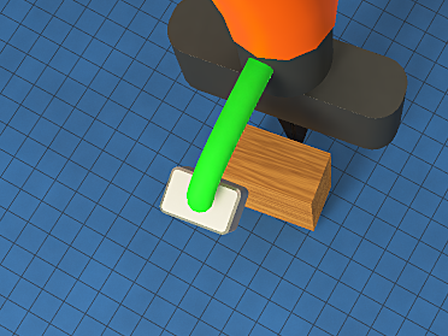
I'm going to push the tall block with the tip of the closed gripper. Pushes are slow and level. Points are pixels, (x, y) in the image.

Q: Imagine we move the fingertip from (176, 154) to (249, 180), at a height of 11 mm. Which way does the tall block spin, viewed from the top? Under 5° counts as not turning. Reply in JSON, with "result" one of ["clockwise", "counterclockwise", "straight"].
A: {"result": "straight"}
